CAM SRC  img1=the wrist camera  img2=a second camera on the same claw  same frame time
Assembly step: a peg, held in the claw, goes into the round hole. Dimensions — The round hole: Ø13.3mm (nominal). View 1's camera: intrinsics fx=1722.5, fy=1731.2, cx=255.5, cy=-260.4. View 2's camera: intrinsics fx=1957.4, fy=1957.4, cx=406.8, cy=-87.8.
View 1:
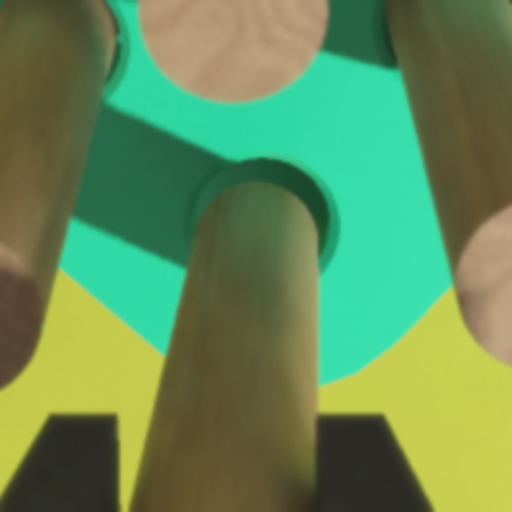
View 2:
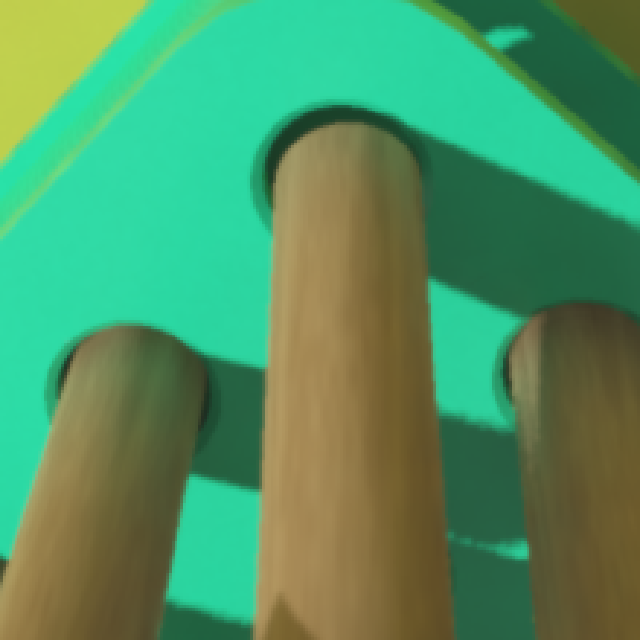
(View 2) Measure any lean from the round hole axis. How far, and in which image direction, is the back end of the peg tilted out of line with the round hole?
2.6° to the right

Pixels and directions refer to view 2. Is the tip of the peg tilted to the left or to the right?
The tip is tilted to the left.

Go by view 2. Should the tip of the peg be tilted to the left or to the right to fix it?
The tip should be tilted to the right.

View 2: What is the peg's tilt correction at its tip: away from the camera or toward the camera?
The tip needs 8.0° away from the camera.

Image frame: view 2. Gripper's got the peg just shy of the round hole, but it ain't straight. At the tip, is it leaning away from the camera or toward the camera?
Toward

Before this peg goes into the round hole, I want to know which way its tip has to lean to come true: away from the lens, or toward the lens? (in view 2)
Away from the lens

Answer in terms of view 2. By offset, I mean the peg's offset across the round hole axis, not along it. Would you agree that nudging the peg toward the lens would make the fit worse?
Yes

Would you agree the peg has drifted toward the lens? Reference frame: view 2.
Yes
